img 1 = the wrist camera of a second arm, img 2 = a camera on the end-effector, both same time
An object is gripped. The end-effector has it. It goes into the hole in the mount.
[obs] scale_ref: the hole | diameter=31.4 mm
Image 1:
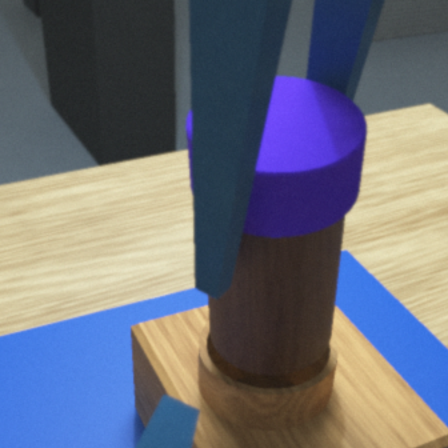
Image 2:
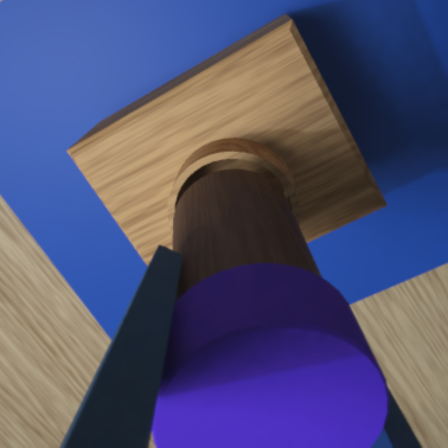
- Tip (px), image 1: (270, 327)
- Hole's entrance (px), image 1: (268, 344)
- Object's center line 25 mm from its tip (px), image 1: (273, 252)
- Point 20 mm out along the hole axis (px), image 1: (274, 281)
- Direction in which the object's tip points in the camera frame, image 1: [-0.02, 0.72, 0.70]
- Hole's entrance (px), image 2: (233, 214)
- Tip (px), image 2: (232, 223)
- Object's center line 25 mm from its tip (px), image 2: (244, 281)
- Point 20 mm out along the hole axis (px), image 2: (229, 252)
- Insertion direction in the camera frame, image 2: [0.06, -0.33, 0.94]
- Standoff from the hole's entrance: 5.9 mm
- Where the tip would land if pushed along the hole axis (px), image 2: (233, 213)
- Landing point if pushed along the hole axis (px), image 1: (269, 344)
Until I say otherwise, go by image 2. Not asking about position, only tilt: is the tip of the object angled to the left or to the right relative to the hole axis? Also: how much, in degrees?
Left, 8 deg
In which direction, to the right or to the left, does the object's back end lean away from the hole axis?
Right
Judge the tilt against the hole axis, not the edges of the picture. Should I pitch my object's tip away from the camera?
Yes.
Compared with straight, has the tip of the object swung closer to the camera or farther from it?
closer
